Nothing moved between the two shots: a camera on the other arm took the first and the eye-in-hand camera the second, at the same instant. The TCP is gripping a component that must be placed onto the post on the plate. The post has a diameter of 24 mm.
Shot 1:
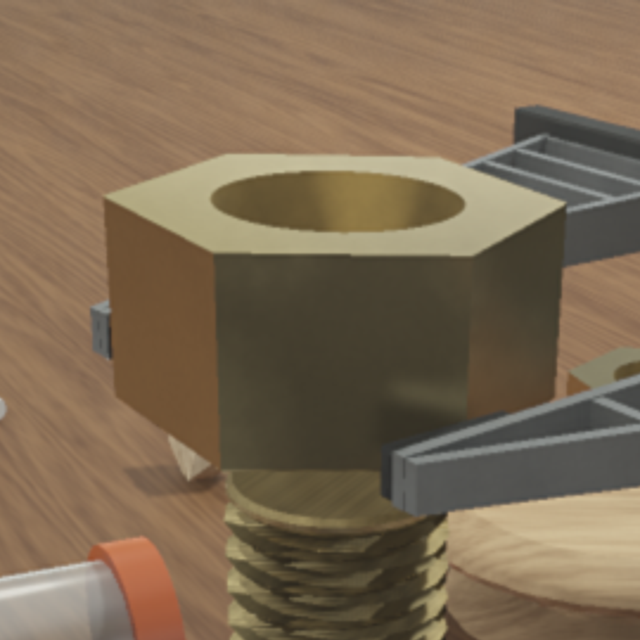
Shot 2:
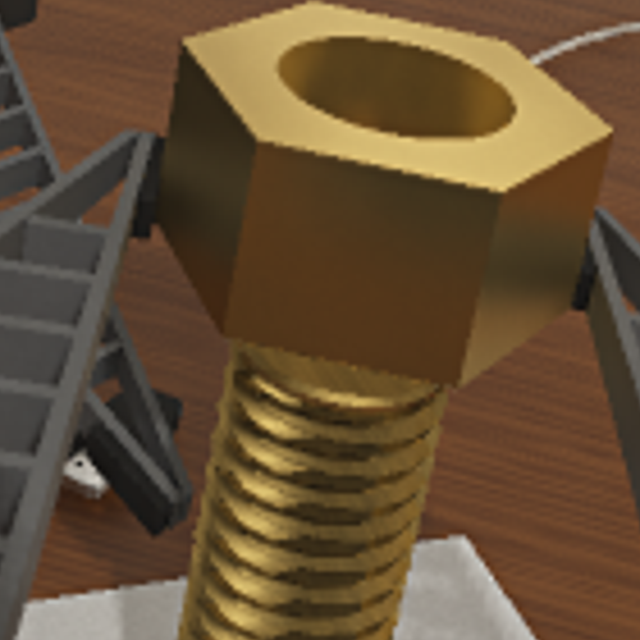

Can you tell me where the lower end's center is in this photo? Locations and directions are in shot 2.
(360, 265)
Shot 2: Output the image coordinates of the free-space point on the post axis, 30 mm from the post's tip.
(398, 72)
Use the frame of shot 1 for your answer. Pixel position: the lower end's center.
(338, 399)
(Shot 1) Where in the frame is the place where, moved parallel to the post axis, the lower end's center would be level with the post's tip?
(338, 475)
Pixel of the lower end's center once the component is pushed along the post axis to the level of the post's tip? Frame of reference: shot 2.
(345, 335)
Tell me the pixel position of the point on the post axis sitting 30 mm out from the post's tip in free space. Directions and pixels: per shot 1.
(337, 186)
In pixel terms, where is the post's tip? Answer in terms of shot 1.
(337, 475)
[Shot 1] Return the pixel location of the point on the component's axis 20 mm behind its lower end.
(338, 203)
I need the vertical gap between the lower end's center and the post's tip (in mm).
8 mm
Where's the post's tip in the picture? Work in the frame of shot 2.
(345, 335)
